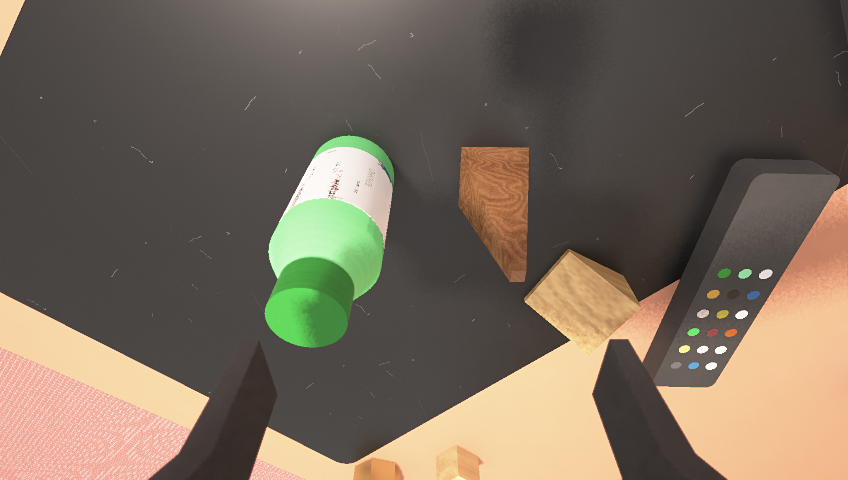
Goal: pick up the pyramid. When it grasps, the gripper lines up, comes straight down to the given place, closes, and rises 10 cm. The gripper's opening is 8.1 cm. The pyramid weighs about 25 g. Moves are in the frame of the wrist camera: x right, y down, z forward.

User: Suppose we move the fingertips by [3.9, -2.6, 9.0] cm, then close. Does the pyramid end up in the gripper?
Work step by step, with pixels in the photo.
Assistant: Open fingertips: [424, 253] and [605, 251]
Their height above the table: 5.7 cm
Way in: clear.
The fingers overlap it by 2.8 cm from their tips.
Width at the pads: 1.5 cm
Once gripped, the pads press on it about 10° from head-on.
Weight: about 25 g
Center of mass: [498, 200], 0.3 cm horizontally from the middle of where it's gripped
The pads can hold that.
Answer: Yes.

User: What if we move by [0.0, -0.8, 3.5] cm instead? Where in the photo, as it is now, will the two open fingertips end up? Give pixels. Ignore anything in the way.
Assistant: [307, 312] and [556, 310]

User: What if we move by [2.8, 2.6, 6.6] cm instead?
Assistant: [397, 386] and [604, 386]

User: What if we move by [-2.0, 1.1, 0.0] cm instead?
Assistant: [187, 415] and [516, 415]

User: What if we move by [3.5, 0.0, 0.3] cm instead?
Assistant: [411, 366] and [735, 365]

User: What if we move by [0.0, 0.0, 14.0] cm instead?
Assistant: [356, 296] and [500, 295]

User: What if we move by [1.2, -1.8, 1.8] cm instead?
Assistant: [333, 290] and [616, 288]

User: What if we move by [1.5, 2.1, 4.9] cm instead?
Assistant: [359, 387] and [587, 386]

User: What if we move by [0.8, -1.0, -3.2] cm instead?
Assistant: [250, 366] and [725, 364]
